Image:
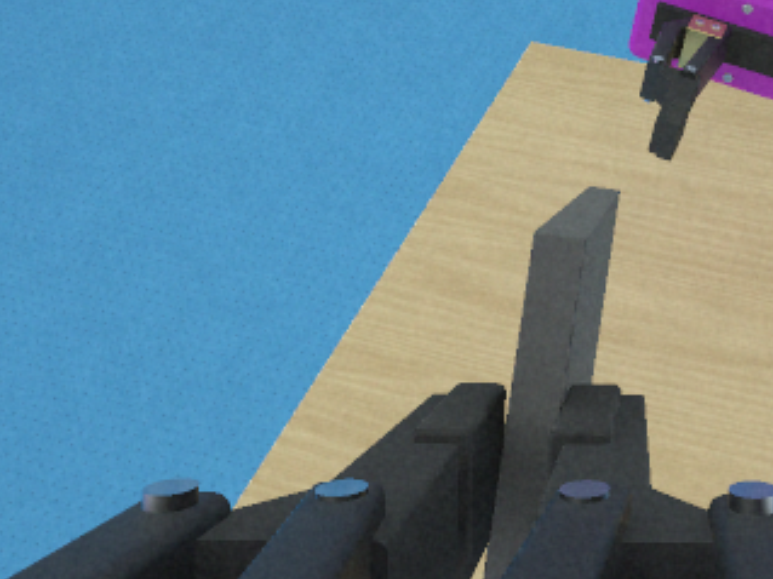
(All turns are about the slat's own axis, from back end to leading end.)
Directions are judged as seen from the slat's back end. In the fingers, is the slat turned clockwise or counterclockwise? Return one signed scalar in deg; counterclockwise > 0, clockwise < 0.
-8
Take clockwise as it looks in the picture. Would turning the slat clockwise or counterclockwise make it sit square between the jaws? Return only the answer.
counterclockwise
